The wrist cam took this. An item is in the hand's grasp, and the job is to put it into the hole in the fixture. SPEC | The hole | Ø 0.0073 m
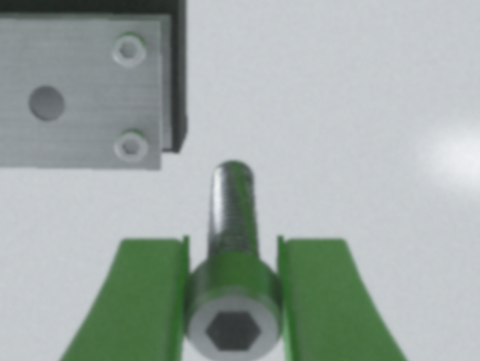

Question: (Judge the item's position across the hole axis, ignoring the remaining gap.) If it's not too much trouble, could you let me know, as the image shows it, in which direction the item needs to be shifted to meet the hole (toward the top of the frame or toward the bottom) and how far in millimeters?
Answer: Toward the top of the frame, 1.8 mm
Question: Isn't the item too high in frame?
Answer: No
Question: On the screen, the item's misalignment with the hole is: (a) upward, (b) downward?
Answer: (b) downward
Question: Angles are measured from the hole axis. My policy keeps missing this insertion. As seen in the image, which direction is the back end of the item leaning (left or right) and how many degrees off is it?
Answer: Right, 2 degrees
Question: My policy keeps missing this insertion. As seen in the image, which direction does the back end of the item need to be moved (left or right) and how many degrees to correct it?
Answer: Left, 2 degrees
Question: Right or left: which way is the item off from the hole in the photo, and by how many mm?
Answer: Right, 38.1 mm
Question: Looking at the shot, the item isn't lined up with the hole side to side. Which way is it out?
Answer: Right
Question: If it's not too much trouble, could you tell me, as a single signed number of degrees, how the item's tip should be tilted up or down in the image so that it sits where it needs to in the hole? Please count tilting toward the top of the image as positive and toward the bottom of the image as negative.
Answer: -10°
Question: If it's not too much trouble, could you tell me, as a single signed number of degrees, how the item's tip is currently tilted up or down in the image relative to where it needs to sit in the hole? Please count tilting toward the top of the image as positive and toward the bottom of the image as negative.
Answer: +10°
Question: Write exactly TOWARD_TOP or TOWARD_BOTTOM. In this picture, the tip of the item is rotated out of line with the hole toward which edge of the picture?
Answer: TOWARD_TOP
